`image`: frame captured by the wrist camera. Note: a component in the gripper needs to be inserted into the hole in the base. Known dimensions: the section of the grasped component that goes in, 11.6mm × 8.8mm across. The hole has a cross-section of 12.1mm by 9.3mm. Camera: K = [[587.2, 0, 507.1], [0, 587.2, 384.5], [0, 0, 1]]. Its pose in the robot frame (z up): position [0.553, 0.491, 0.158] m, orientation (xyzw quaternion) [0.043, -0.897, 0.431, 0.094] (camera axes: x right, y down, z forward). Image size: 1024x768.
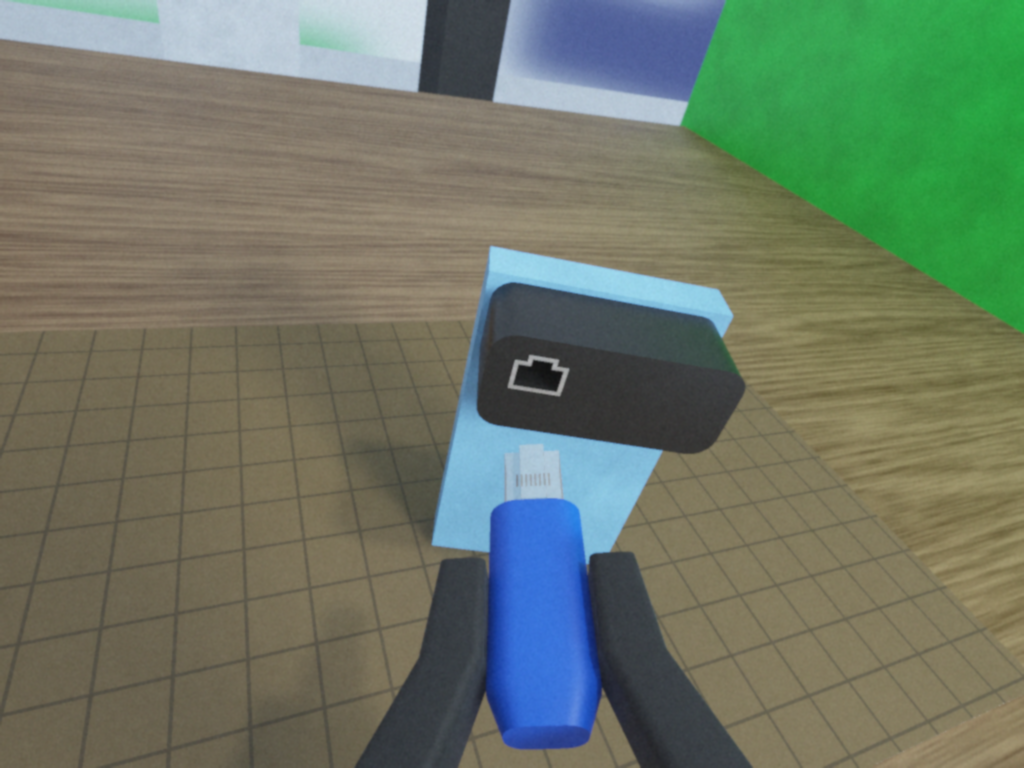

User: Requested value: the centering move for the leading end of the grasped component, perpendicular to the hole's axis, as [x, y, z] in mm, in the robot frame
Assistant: [-3.0, 0.0, -1.1]
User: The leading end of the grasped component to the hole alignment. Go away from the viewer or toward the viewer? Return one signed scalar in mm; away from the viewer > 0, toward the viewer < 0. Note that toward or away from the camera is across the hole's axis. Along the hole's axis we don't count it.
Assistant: 1.9
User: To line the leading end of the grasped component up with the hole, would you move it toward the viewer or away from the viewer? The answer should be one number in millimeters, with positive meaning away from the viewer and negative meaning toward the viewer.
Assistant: 1.9
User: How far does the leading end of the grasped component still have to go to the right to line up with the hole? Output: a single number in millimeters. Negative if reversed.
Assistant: 2.6
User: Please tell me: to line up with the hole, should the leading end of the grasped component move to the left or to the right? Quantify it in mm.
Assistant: 2.6 mm right
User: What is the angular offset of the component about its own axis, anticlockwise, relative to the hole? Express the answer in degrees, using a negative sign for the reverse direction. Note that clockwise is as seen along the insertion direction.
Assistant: 15
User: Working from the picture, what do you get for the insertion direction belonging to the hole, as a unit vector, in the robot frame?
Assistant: [0.00, -1.00, 0.00]
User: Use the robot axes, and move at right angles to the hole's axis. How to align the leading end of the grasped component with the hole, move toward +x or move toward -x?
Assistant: -x
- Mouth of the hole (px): (538, 378)
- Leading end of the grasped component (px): (532, 461)
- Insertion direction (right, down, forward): [0.00, -0.63, 0.78]
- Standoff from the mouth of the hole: 31.6 mm
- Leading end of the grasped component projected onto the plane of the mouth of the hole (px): (527, 373)
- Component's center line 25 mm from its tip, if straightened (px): (537, 560)
